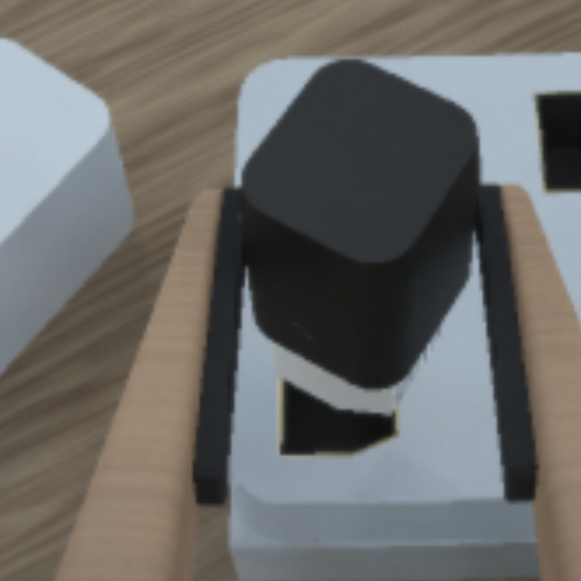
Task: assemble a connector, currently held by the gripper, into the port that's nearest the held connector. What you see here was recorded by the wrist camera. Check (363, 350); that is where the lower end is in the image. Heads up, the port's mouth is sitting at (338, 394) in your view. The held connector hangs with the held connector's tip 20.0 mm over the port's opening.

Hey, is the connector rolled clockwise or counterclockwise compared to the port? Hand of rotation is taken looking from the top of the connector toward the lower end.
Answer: Clockwise

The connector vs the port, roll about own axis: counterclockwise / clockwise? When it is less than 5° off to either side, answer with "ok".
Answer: Clockwise

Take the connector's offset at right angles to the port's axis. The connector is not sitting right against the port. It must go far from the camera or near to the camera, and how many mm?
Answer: Far from the camera, by 3.4 mm.

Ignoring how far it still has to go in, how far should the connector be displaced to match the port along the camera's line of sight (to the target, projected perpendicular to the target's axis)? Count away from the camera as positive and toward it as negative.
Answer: +3.4 mm
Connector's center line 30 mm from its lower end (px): (361, 207)
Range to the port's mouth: 17.8 cm
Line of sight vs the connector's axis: 25°
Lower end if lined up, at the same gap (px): (334, 322)
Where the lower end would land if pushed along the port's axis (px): (364, 420)
